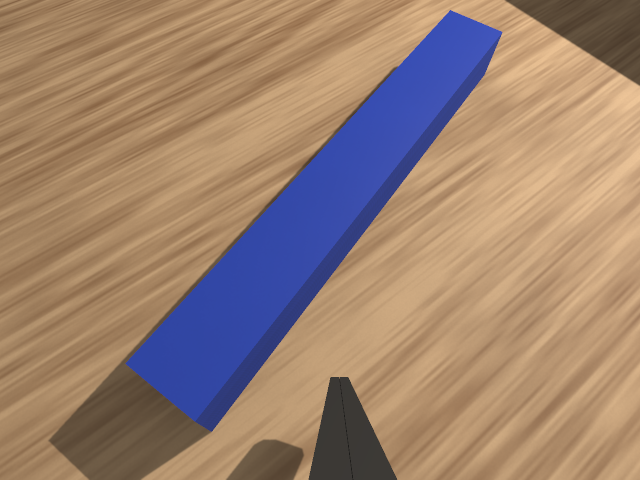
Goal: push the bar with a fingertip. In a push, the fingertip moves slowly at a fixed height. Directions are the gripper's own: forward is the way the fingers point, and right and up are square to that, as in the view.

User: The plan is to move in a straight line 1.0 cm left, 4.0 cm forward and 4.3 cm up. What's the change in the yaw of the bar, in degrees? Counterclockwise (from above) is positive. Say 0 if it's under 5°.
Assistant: -8

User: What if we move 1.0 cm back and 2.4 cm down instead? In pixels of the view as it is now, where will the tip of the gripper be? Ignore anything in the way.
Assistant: (338, 479)

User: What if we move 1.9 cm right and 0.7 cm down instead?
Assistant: (394, 413)

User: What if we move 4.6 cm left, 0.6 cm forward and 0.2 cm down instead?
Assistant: (205, 389)
